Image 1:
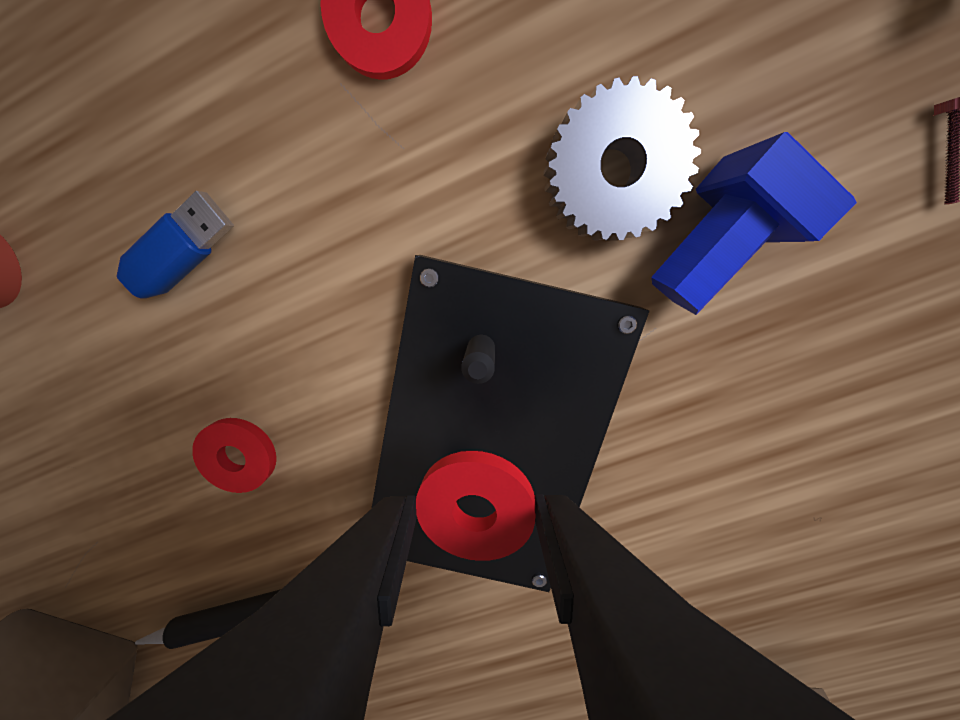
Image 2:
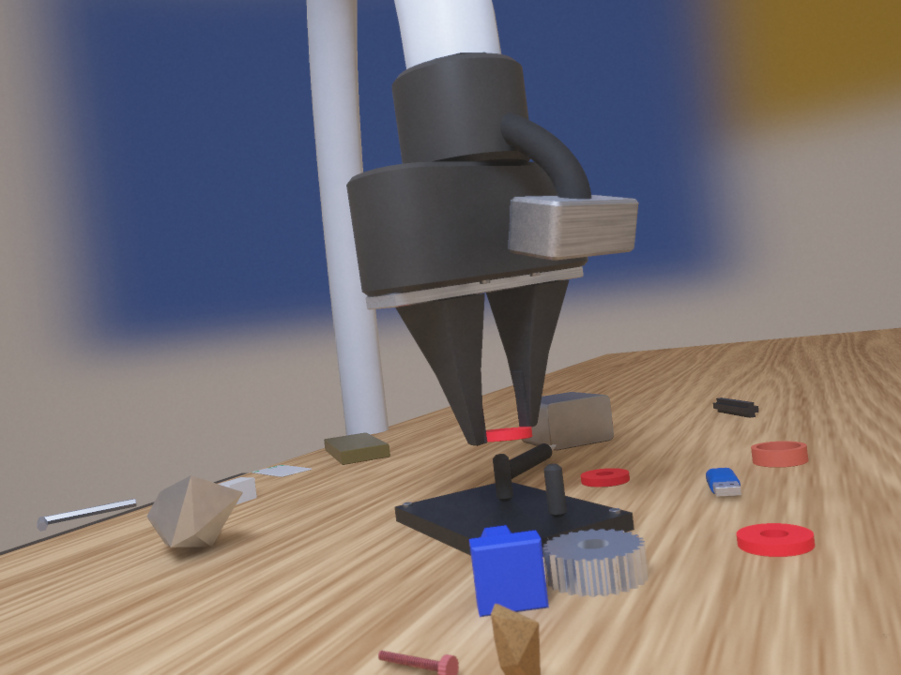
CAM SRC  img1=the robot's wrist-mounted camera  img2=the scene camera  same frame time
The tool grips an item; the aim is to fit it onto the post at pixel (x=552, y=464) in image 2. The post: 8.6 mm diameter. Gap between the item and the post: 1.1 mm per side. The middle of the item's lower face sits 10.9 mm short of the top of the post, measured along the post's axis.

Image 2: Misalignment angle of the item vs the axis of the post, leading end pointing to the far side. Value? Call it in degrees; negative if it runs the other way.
-6

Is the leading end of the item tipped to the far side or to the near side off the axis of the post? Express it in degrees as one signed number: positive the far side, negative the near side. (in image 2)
-6

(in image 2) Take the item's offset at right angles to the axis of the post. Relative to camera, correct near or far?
Near

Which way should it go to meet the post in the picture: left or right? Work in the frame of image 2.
Right

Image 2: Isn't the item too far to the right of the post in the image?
No

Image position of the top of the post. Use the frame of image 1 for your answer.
(477, 370)

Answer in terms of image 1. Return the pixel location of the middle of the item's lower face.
(477, 500)

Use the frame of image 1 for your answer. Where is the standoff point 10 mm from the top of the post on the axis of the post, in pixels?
(475, 383)

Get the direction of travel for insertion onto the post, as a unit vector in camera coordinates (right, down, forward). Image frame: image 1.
[0.05, -0.28, 0.96]

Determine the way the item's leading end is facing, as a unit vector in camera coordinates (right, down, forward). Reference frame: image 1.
[0.13, -0.33, 0.94]

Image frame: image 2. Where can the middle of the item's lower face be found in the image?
(504, 439)

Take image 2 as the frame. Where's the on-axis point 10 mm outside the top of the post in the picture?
(549, 443)

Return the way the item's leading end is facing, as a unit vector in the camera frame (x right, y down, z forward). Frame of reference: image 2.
[0.09, 0.99, -0.08]

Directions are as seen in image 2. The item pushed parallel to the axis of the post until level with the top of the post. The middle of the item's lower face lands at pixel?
(506, 460)

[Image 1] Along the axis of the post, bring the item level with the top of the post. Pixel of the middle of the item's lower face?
(479, 475)
